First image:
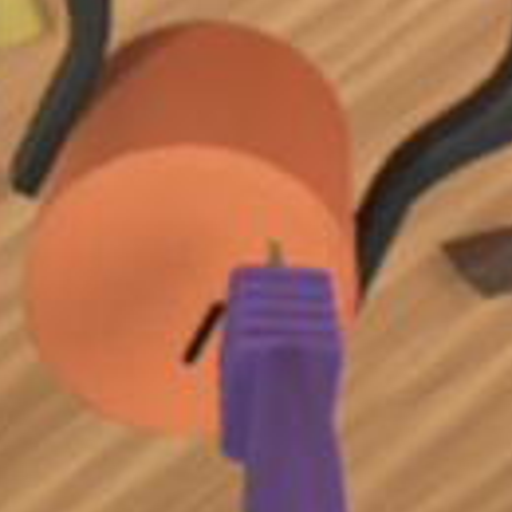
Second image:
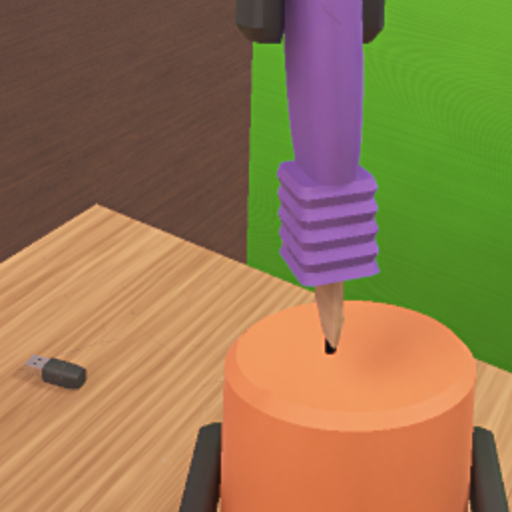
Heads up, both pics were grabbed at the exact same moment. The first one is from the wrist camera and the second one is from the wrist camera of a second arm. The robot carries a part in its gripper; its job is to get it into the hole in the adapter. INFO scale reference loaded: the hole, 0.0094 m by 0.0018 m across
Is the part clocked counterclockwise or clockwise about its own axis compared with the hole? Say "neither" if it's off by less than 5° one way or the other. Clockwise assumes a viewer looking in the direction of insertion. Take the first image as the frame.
counterclockwise

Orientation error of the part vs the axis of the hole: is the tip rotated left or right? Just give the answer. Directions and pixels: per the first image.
left

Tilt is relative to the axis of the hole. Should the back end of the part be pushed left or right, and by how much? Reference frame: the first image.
Left, 4°

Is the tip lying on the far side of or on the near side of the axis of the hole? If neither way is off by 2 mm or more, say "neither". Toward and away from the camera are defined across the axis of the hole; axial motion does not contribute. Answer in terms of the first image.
near side

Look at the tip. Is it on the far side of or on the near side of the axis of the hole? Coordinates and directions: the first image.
near side

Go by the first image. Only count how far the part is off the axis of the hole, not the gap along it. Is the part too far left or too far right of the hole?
right
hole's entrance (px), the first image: (203, 333)
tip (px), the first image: (269, 259)
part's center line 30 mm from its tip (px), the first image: (286, 459)
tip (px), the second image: (330, 338)
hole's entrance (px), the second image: (330, 339)
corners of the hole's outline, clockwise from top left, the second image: (326, 326), (337, 326), (336, 354), (324, 354)
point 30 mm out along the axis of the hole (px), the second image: (338, 151)
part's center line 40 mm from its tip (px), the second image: (321, 43)
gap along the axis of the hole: 9 mm
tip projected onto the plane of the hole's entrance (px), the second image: (327, 399)
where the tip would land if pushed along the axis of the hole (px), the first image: (271, 214)
